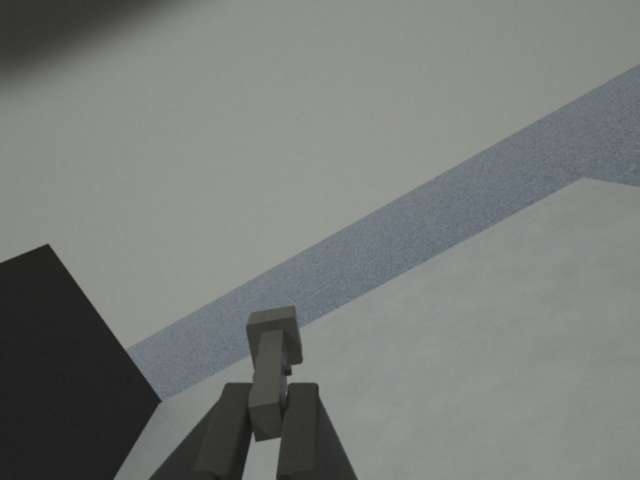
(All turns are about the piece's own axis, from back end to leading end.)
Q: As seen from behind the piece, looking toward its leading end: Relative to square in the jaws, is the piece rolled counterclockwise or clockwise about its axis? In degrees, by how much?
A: Counterclockwise, 9°

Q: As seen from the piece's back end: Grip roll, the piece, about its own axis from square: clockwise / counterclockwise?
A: Counterclockwise

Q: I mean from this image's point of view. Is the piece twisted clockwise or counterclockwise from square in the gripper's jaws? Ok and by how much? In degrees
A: Counterclockwise, 9°
